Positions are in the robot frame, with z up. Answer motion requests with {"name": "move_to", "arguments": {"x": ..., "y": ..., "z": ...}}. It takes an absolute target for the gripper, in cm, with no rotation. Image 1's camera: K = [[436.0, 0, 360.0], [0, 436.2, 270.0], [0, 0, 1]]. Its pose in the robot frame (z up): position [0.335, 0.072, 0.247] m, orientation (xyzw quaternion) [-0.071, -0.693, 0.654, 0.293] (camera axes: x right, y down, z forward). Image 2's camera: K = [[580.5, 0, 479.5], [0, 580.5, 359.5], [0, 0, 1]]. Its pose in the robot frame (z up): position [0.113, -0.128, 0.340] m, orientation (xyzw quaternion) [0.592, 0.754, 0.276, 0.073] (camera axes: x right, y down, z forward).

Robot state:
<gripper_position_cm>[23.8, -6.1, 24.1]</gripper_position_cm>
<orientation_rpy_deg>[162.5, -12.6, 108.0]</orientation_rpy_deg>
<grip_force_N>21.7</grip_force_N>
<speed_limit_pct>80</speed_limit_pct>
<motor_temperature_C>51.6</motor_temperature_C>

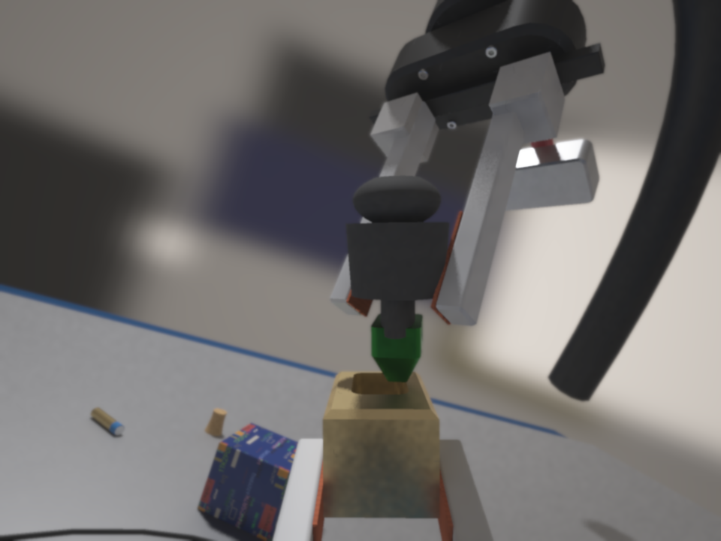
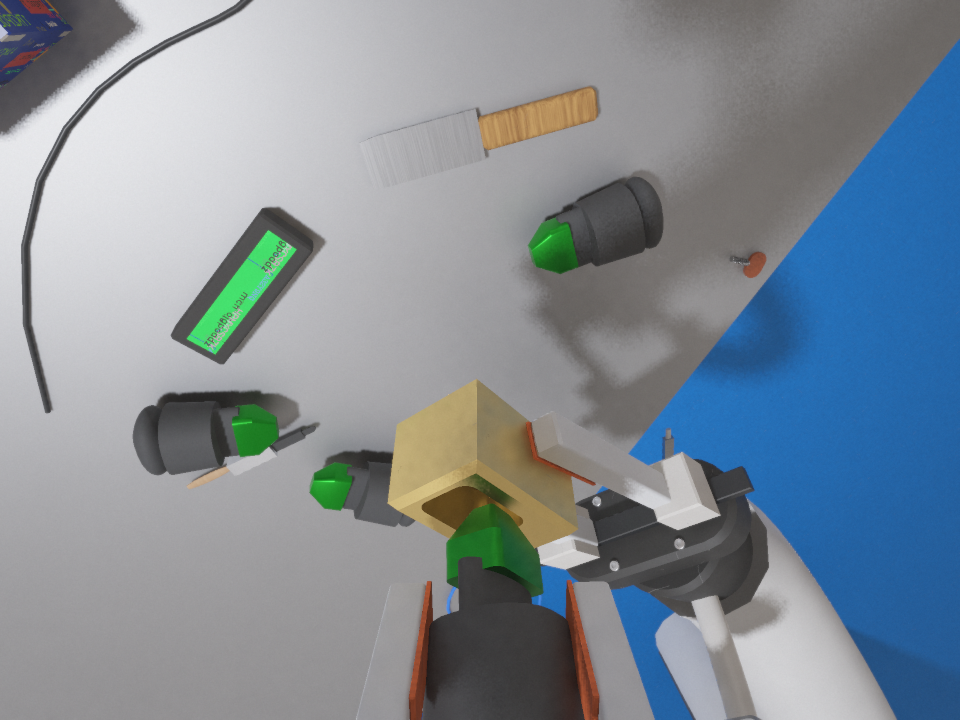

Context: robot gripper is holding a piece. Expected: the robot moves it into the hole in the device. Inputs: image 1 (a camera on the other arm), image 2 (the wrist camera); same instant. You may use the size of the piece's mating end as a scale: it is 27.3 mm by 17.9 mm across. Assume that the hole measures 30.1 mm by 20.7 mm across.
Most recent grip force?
21.7 N
